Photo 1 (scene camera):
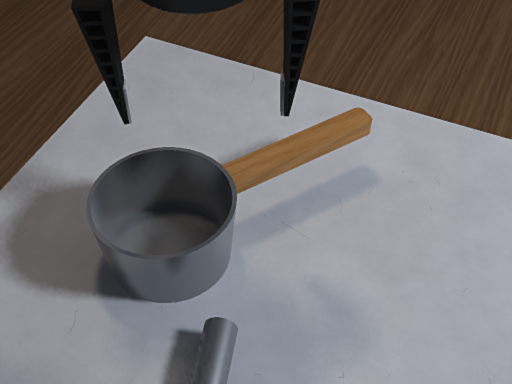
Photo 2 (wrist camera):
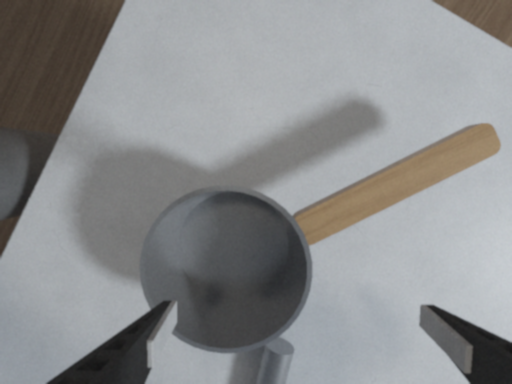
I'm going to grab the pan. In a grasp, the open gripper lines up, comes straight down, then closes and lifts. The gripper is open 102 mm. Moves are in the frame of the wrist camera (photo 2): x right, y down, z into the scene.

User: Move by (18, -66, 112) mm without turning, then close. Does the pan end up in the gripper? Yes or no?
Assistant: No
